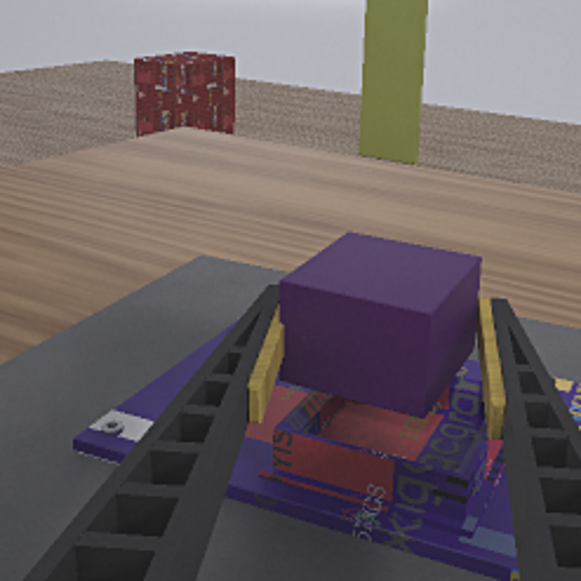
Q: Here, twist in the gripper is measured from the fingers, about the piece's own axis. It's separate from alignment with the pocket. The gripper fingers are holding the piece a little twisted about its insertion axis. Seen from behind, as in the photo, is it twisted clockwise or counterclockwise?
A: Clockwise
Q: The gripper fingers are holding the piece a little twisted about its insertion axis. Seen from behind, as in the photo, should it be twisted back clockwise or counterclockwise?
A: Counterclockwise
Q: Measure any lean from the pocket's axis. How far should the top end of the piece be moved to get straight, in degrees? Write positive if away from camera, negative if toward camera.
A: +2°
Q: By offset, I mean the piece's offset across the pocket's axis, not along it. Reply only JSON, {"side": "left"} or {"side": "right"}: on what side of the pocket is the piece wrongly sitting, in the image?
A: {"side": "left"}
